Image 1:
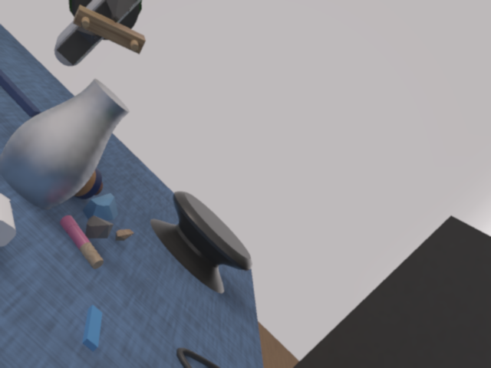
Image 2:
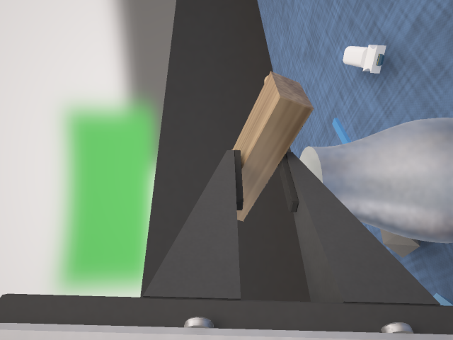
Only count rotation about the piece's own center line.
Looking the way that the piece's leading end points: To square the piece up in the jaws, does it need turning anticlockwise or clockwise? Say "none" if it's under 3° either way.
Anticlockwise
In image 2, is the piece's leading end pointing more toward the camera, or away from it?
Away
